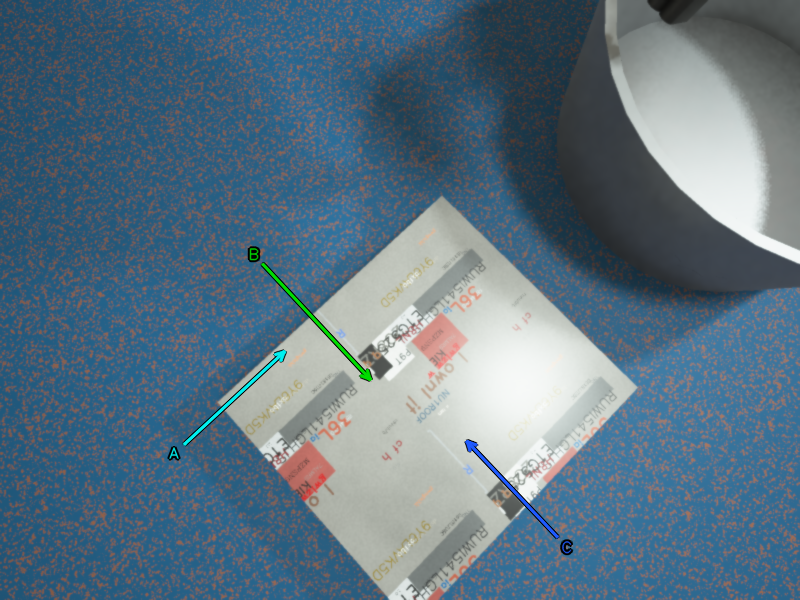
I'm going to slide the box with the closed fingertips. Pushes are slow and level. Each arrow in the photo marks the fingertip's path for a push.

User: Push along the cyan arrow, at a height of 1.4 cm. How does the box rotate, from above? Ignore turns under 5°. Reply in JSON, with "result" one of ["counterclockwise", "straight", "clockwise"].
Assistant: {"result": "clockwise"}
